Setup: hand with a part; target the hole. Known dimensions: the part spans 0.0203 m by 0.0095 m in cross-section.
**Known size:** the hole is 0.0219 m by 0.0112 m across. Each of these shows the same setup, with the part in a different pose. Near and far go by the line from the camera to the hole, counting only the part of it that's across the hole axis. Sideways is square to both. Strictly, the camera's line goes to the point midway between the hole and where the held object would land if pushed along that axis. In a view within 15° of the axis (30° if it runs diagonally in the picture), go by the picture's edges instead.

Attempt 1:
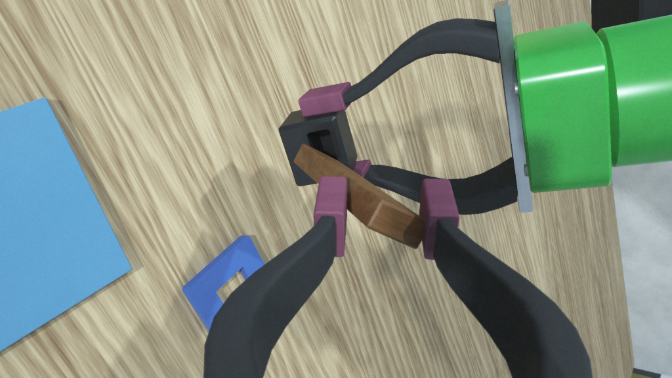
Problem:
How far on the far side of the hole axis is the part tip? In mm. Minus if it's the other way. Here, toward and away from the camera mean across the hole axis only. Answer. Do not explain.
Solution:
1.9

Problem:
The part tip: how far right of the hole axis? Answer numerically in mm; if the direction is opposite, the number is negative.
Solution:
-1.3
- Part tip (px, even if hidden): (316, 161)
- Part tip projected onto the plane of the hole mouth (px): (319, 154)

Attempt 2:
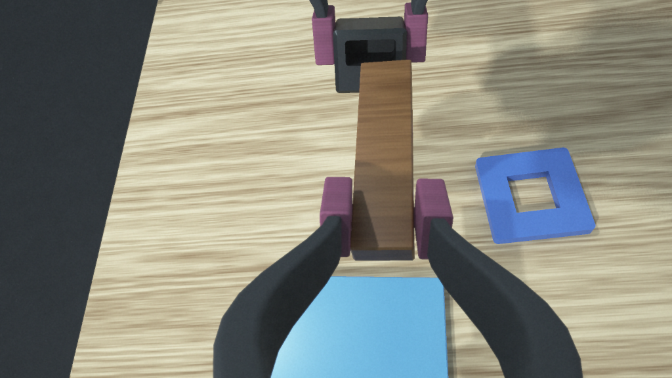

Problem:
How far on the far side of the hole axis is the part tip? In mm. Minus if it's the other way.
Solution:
2.5

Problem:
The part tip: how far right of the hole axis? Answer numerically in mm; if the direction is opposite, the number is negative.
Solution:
6.5
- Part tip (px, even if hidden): (386, 68)
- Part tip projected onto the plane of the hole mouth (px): (385, 57)

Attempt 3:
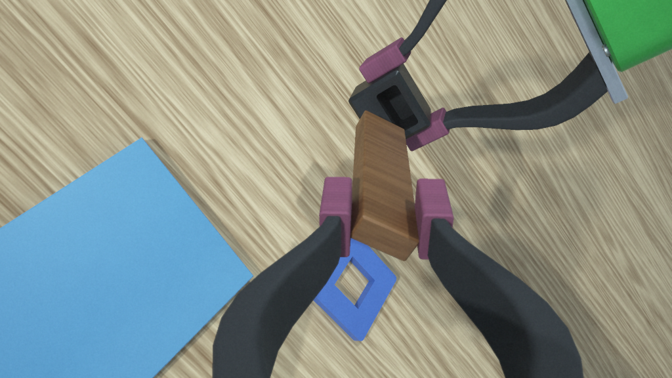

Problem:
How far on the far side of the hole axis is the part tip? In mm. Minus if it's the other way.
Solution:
4.9

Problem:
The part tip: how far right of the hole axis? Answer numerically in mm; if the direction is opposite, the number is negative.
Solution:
-5.4
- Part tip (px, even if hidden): (380, 127)
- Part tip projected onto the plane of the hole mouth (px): (383, 116)

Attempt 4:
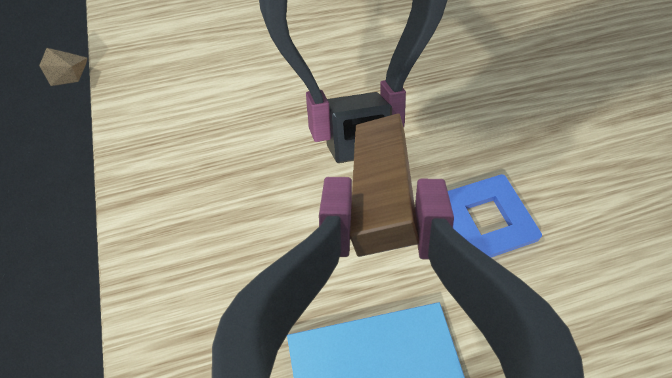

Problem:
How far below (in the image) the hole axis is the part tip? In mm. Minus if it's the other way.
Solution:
-10.9

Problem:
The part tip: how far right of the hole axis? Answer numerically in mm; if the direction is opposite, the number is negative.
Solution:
-1.5
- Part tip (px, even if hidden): (380, 127)
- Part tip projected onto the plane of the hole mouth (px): (362, 107)

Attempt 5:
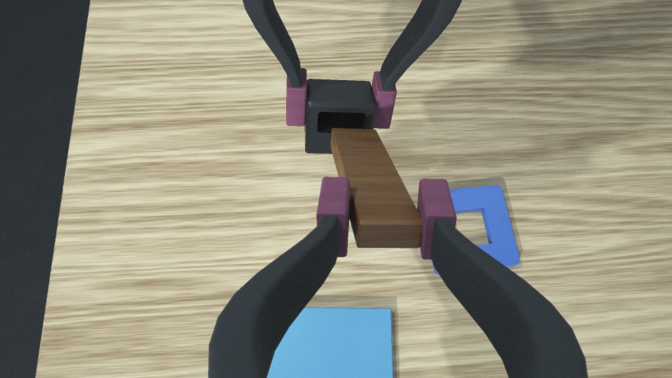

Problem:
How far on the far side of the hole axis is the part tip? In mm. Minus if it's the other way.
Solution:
4.8

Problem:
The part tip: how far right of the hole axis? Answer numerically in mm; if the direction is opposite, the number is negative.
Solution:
4.3
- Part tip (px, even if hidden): (353, 138)
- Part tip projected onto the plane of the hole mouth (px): (351, 130)

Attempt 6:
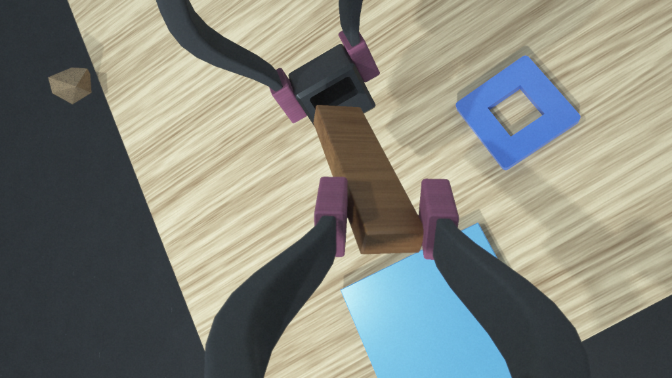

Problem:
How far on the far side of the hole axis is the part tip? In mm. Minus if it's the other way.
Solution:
-3.4

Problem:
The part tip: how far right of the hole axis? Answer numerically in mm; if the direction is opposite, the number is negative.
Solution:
-2.5
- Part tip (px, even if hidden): (336, 115)
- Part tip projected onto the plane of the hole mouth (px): (326, 92)

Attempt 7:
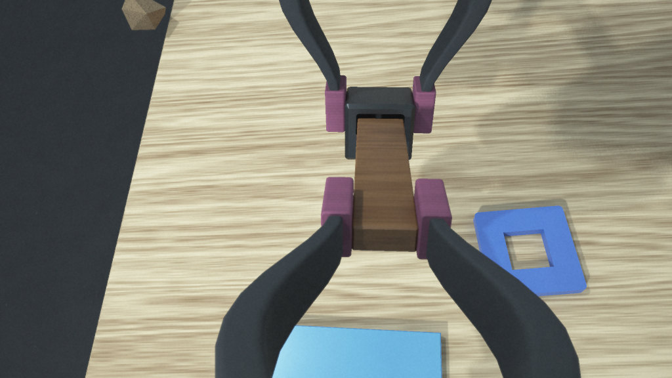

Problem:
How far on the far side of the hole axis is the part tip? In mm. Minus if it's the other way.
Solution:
0.0

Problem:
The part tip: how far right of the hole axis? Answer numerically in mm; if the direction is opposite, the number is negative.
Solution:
0.0
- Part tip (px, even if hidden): (380, 127)
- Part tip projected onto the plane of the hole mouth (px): (380, 125)

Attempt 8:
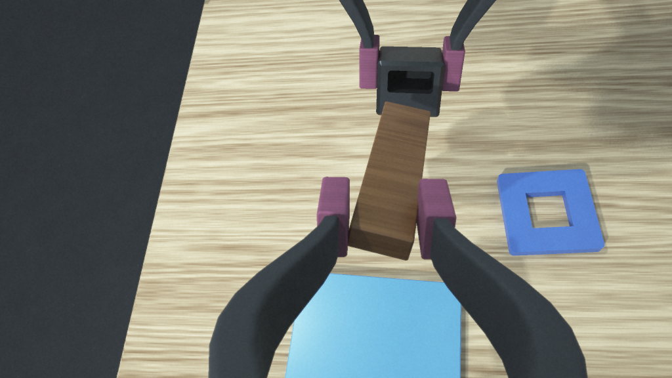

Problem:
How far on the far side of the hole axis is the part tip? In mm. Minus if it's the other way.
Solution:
4.0

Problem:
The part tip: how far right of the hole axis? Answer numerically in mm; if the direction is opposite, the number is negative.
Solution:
-2.4
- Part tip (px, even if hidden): (405, 114)
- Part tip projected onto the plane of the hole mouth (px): (405, 90)
